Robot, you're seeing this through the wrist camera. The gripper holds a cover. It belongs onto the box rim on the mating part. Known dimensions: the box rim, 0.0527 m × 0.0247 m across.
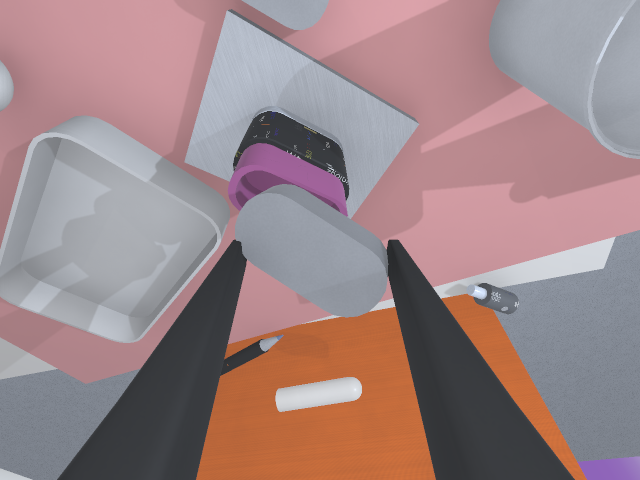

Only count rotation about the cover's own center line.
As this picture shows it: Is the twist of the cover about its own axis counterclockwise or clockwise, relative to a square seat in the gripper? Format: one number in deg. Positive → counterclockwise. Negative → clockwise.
-30
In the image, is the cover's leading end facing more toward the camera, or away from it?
Away
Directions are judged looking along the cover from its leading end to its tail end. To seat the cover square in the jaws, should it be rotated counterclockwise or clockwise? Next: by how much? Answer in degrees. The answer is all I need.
30 degrees clockwise
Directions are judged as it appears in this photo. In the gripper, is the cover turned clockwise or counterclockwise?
Clockwise
